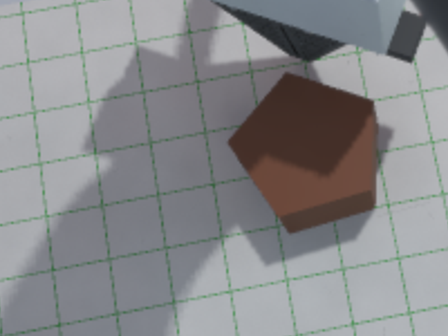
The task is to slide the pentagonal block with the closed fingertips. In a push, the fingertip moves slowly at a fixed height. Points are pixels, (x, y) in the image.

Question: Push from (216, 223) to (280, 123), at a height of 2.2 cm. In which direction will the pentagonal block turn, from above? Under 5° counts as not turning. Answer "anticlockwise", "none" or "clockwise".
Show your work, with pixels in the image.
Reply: In the image, it goes mostly up.
The center of mass is at (311, 154). Projected to the push's height, it's at (309, 150).
The push's line passes left of the center of mass.
Pushing up, left of the center of mass, turns it clockwise.
Answer: clockwise
